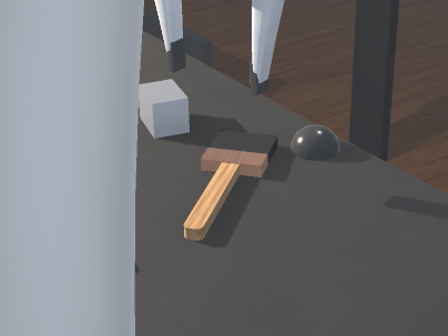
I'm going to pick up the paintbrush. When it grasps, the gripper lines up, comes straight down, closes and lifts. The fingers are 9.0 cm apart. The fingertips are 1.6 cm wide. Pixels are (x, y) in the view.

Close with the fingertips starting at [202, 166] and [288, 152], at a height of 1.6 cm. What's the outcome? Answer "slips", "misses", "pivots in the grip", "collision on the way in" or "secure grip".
misses
